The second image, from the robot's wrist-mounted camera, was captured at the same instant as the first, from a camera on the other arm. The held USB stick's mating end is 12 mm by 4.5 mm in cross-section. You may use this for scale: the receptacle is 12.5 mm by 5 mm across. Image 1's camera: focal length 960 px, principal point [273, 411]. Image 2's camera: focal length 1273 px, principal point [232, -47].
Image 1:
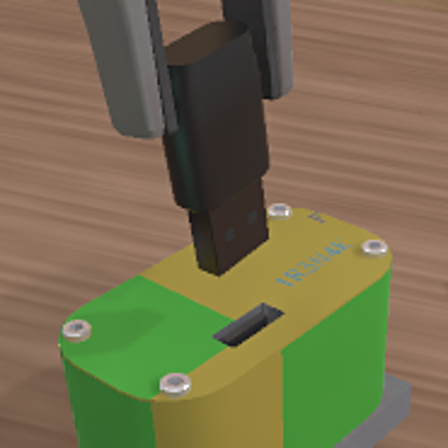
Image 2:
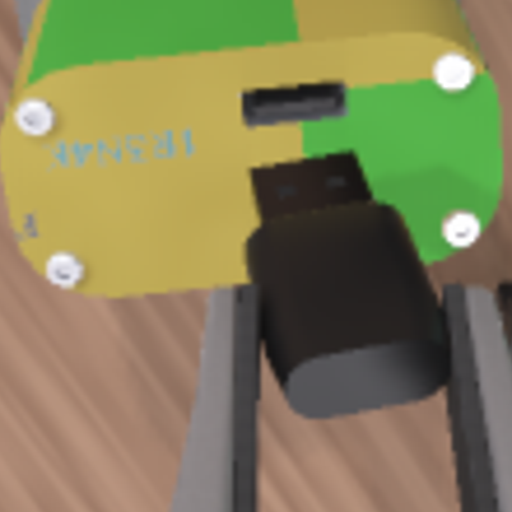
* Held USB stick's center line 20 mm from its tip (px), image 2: [340, 288]
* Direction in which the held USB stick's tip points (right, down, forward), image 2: [-0.12, -0.39, 0.91]
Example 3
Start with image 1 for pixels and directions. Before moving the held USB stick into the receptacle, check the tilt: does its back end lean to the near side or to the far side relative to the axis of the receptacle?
Near side
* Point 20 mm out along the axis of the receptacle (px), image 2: [307, 197]
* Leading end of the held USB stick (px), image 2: [303, 174]
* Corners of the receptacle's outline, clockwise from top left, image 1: [210, 336], [262, 302], [286, 312], [234, 348]
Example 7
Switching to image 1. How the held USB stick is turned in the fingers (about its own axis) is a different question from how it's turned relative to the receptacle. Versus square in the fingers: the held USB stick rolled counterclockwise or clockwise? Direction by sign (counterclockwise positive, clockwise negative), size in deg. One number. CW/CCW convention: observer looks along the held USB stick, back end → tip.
6
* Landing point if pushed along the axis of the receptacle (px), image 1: [237, 319]
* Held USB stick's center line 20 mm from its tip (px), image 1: [215, 132]
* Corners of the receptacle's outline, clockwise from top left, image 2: [239, 91], [345, 79], [348, 116], [244, 127]
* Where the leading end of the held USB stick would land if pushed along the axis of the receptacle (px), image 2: [296, 121]
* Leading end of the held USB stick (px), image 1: [234, 254]
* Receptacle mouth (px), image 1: [248, 324]
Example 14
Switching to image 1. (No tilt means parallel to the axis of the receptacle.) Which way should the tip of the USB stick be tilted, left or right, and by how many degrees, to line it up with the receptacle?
Left, 5 degrees
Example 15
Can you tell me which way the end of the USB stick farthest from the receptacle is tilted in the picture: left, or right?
Left
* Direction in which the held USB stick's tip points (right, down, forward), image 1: [0.10, 0.73, 0.68]
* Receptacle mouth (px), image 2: [294, 104]
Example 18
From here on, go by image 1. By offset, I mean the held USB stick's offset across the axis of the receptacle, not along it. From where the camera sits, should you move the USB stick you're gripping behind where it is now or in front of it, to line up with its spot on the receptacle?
In front
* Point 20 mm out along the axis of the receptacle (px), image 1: [243, 211]
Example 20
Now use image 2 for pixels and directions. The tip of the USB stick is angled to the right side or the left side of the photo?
It is angled to the left side.
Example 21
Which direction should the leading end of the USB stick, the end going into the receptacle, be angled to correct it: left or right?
right
